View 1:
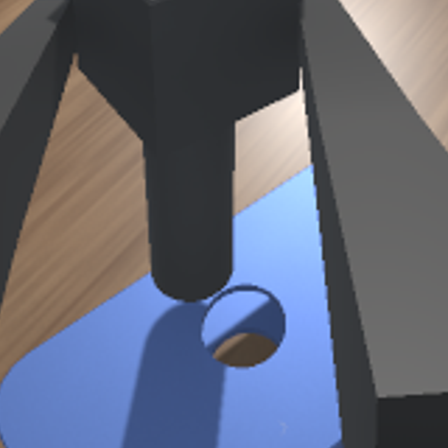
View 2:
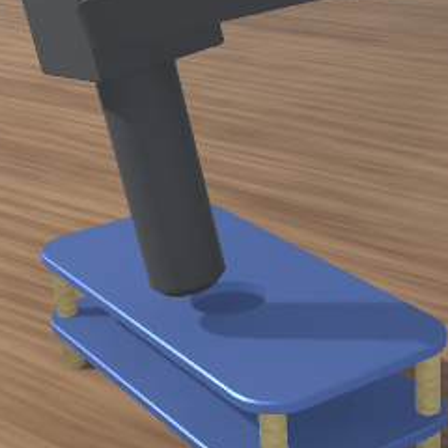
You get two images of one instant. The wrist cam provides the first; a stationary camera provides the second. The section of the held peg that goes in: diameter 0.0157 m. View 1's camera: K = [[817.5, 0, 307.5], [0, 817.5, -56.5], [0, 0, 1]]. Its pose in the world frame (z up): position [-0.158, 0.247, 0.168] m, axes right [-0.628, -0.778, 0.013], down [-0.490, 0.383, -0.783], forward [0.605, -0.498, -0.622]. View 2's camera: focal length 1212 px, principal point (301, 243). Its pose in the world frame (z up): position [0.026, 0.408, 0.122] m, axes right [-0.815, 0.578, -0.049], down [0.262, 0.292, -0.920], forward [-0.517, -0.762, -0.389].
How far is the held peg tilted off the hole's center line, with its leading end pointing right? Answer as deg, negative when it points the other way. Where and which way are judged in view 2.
+8.5

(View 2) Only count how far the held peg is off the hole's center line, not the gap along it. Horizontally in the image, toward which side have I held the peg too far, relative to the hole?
The left.

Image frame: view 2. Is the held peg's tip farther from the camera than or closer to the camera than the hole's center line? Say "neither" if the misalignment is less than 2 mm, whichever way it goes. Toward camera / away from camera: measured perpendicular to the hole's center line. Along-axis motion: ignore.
closer

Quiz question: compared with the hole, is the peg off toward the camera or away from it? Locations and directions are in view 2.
Toward it

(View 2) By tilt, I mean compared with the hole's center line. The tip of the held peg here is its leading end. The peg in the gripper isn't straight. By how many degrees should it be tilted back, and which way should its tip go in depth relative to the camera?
3.6°, tip away from the camera

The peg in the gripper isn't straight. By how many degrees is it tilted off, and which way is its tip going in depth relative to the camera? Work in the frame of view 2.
3.6°, tip toward the camera
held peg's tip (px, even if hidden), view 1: (192, 273)
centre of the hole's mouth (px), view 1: (243, 324)
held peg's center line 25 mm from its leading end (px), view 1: (190, 178)
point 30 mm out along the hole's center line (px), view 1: (237, 237)
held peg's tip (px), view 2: (190, 284)
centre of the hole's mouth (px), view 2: (228, 297)
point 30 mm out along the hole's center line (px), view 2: (217, 163)
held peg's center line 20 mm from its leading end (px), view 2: (166, 192)
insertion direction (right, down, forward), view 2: [0.05, 0.92, 0.39]
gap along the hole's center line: 7.7 mm
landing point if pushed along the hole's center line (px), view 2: (193, 319)
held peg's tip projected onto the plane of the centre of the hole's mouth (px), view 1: (195, 294)
